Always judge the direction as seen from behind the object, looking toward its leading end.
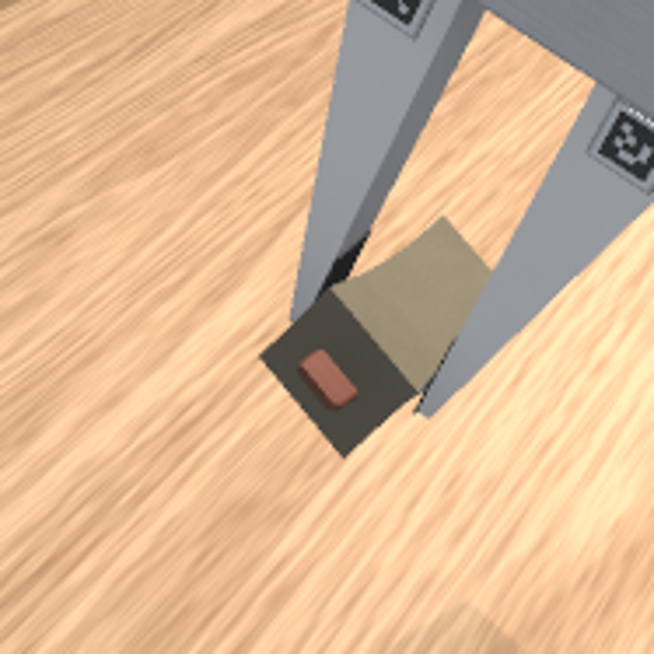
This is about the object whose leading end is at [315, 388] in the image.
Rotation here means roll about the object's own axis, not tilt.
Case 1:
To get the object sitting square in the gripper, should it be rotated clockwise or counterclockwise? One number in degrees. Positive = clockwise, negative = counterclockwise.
15
